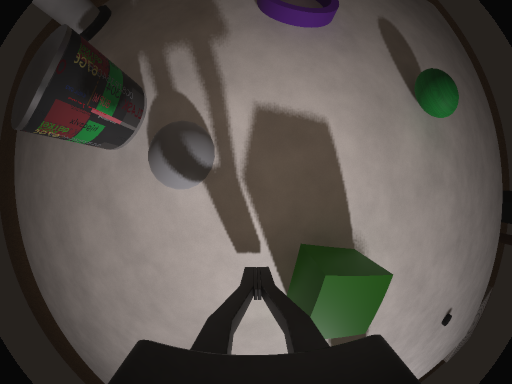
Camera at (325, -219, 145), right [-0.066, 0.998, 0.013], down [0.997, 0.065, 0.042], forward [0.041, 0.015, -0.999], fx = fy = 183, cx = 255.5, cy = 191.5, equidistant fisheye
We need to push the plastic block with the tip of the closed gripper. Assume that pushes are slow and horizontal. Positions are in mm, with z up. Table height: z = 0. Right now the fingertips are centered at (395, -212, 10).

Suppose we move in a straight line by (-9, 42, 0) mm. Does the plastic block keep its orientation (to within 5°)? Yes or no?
No

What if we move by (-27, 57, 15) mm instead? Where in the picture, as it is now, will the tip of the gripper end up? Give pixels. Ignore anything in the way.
(335, 248)

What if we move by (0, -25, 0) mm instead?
(226, 269)

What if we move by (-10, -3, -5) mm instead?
(254, 258)
